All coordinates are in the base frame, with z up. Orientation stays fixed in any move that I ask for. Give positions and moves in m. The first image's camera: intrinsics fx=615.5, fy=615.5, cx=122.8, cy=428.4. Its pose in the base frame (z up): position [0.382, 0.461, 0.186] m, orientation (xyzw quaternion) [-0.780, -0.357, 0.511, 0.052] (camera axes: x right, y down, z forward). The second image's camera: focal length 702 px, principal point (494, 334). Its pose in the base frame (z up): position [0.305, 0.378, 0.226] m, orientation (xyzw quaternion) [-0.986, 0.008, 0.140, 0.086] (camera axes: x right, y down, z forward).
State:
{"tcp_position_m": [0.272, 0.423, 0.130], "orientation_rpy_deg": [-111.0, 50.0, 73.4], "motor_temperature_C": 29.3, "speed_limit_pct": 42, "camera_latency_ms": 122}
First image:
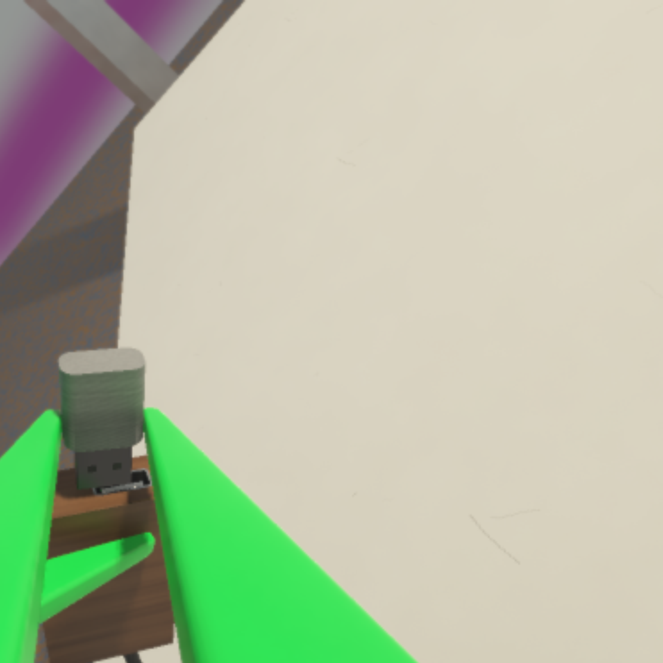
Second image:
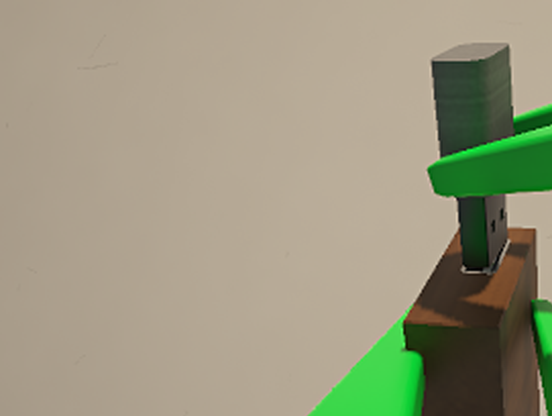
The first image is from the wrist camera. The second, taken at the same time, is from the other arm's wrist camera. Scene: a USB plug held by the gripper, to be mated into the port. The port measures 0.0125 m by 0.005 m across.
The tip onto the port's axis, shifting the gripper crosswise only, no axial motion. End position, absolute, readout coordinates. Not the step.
[0.271, 0.426, 0.127]
